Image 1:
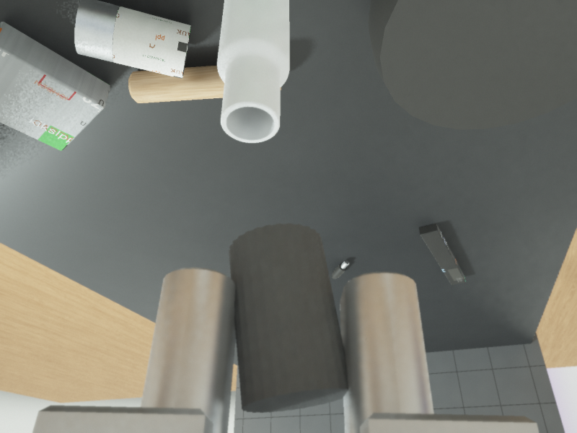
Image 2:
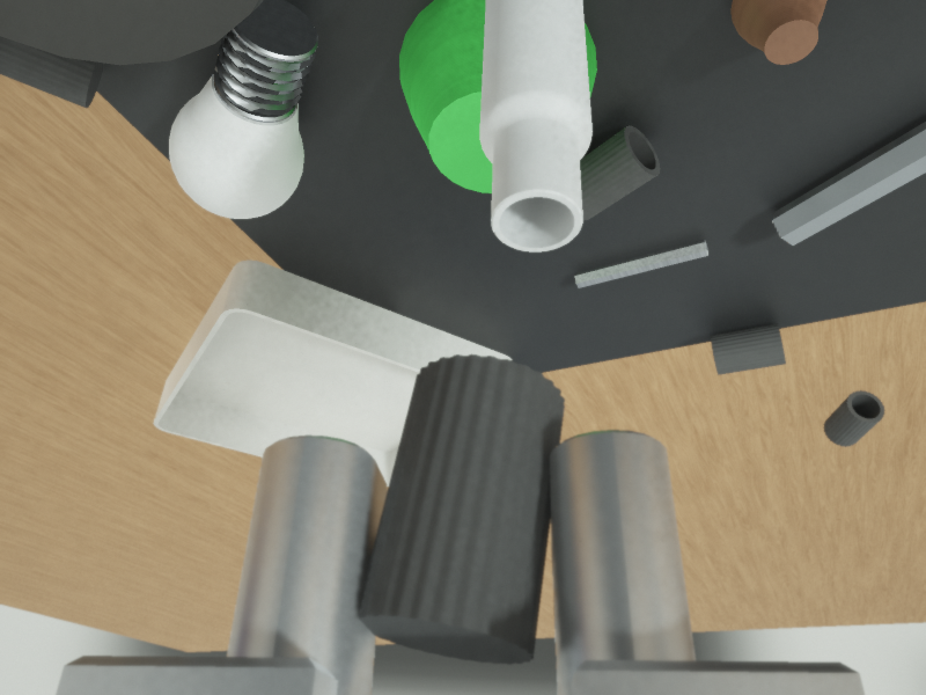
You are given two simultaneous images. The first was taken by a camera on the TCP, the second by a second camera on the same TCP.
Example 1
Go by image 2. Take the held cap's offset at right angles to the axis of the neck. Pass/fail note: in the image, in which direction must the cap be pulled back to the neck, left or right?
Right
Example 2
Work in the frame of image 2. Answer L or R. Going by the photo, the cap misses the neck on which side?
L
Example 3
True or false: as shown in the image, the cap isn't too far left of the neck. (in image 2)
False
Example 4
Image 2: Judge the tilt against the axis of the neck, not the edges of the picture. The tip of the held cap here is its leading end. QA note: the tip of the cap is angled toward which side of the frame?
Right
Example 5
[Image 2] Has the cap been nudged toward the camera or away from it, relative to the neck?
Toward it
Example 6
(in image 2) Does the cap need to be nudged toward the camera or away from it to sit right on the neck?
Away from it
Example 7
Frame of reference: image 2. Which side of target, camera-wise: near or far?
Near.
